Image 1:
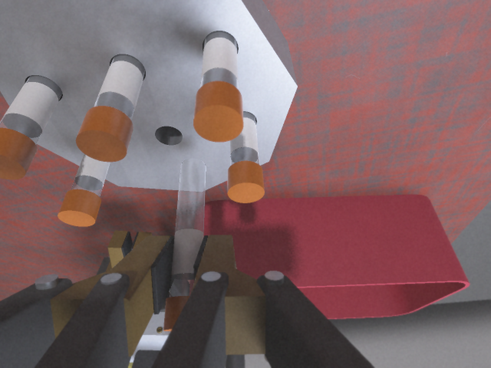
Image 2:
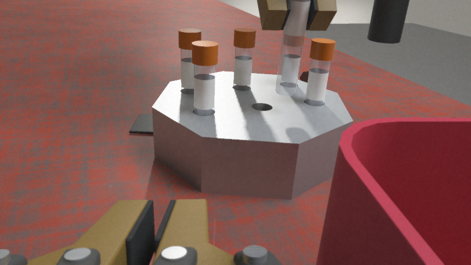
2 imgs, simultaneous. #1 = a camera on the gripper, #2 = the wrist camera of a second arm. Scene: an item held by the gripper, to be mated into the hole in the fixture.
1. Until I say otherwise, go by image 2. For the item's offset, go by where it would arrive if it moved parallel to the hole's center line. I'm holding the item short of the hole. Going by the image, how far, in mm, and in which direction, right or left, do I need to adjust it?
11.4 mm, left

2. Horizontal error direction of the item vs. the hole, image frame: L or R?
R

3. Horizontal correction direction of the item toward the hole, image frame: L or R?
L

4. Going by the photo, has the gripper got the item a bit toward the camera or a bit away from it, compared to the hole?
A bit toward the camera, 3.8 mm.

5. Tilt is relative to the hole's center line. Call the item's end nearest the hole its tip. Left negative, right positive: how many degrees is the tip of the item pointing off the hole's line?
-1.5°

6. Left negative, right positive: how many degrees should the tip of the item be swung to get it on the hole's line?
1.5°

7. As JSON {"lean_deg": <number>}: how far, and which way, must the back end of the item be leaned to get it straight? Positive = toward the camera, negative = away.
{"lean_deg": -5.1}

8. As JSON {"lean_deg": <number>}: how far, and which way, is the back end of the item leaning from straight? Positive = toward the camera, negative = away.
{"lean_deg": 5.1}
